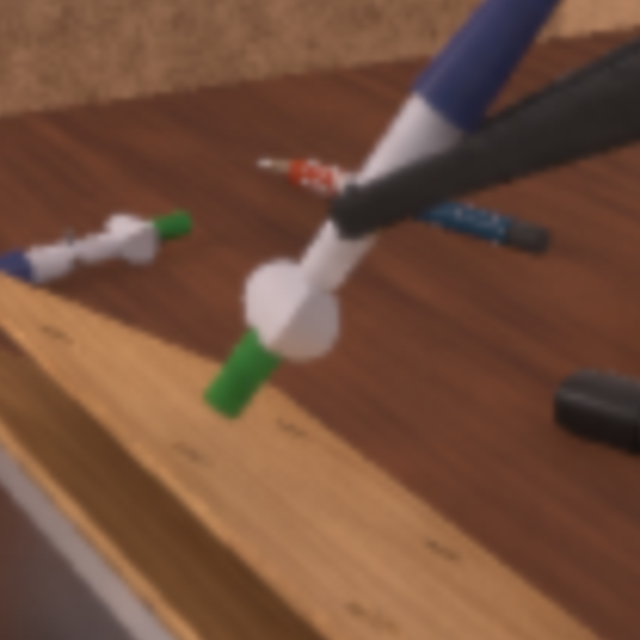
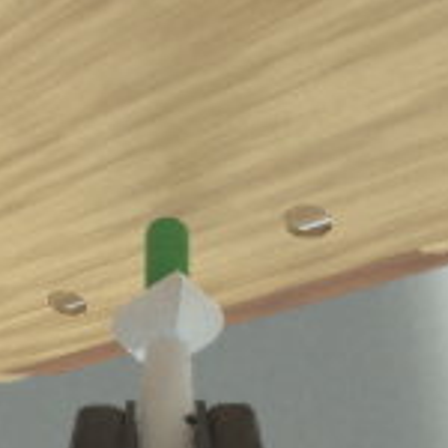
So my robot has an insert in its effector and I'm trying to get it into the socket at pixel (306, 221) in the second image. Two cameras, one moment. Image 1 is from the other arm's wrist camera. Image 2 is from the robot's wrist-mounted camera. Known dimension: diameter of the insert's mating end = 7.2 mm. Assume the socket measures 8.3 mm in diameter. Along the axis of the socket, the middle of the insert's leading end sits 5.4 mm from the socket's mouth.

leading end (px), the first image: (219, 406)
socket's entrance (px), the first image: (193, 455)
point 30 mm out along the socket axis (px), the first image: (284, 281)
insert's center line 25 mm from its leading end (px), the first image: (308, 287)
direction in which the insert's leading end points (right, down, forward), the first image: [-0.54, 0.71, 0.44]
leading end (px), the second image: (167, 233)
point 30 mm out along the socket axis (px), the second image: (282, 374)
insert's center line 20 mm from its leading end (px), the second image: (166, 321)
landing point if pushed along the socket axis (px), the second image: (172, 208)
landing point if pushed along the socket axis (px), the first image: (204, 434)

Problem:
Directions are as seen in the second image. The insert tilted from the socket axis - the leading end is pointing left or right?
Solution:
left

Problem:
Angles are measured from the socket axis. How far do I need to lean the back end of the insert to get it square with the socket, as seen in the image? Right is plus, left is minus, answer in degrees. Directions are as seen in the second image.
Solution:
-10°

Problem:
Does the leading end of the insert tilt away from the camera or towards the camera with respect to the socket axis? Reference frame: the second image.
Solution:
away

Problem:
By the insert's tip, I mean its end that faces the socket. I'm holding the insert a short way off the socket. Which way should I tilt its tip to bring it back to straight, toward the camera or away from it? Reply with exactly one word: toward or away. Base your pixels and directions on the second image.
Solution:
toward

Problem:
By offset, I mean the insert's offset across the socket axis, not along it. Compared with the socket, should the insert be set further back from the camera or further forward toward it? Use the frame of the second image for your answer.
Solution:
Further forward

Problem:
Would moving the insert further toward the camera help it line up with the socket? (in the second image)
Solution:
Yes
